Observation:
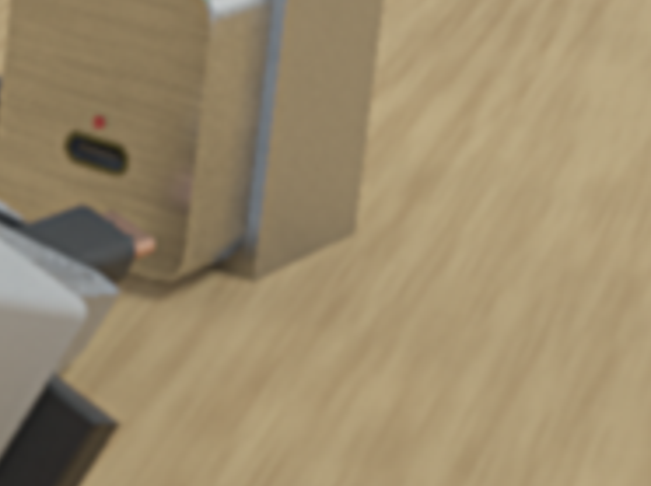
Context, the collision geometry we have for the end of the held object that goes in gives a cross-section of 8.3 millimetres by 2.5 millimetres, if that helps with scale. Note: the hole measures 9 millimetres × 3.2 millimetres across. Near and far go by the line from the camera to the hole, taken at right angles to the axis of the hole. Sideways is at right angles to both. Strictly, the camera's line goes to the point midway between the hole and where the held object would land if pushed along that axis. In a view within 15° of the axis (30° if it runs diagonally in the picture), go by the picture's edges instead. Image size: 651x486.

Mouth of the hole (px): [96, 153]
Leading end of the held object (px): [131, 231]
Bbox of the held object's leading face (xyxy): [106, 210, 155, 253]
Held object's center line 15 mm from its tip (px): [66, 256]
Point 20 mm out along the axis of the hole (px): [11, 187]
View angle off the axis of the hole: 36 degrees
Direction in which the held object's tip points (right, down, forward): [0.56, -0.11, 0.82]
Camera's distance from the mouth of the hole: 48.1 cm
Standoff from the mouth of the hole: 7 mm
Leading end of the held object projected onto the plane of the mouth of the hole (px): [160, 218]
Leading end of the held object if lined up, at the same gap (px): [66, 165]

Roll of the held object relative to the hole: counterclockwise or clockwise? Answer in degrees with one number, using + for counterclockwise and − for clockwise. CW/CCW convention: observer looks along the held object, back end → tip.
-18

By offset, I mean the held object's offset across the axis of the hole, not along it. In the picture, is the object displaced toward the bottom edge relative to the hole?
Yes

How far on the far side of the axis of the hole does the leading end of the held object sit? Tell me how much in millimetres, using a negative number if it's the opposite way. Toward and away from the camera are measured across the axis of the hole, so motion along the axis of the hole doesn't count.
-6
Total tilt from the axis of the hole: 2 degrees
